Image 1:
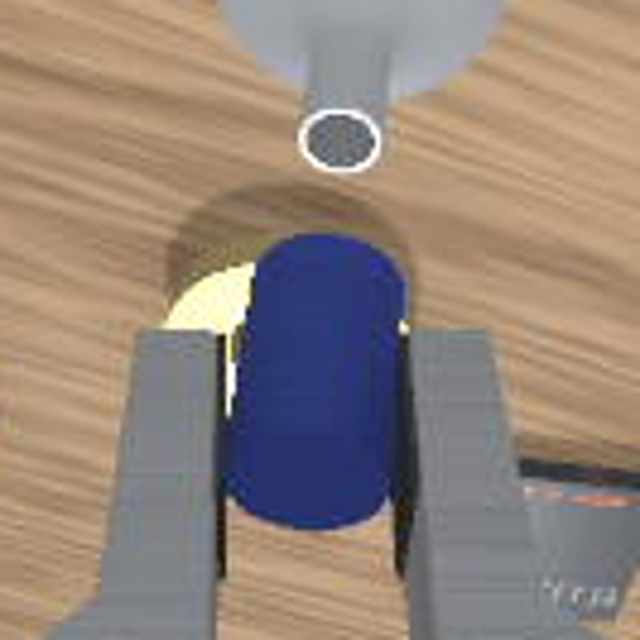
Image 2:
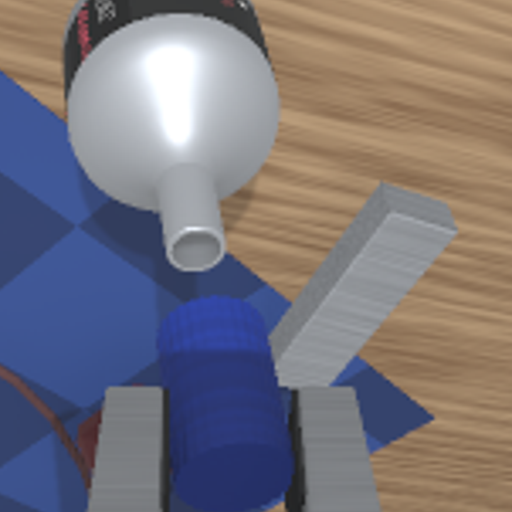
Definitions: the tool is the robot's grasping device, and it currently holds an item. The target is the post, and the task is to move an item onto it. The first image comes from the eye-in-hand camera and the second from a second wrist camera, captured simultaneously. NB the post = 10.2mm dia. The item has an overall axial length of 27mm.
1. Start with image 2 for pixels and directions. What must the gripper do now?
Move the item 0.28 cm away from the camera. Then push it straight on.
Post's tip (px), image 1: (340, 141)
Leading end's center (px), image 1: (327, 287)
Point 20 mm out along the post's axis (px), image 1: (326, 258)
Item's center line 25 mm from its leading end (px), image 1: (306, 467)
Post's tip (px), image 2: (196, 250)
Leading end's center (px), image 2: (210, 336)
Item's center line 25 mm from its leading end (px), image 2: (233, 467)
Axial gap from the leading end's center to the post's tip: 2.18 cm
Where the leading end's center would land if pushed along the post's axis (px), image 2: (194, 238)
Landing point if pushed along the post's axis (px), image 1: (342, 159)
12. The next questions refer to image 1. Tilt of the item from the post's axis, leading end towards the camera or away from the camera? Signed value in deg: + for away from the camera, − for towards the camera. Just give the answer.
-1
